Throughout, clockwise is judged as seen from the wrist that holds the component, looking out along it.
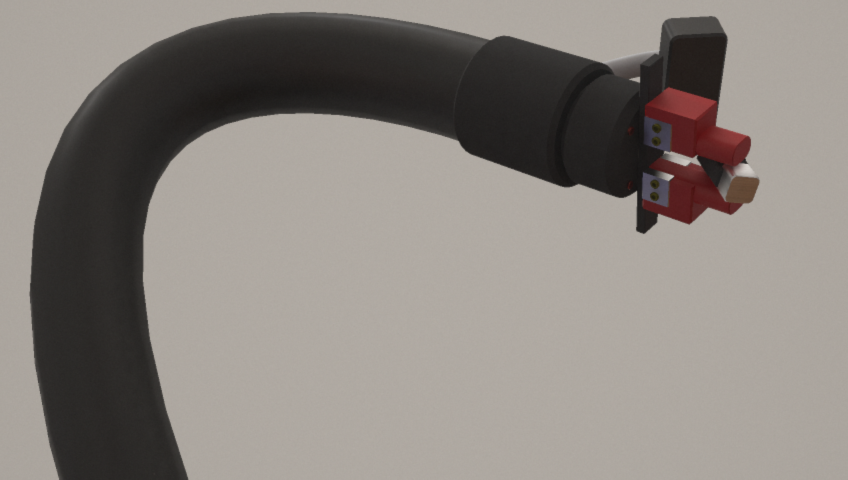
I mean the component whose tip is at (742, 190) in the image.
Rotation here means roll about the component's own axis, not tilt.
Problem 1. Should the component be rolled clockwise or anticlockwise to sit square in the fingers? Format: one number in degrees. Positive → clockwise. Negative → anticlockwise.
15
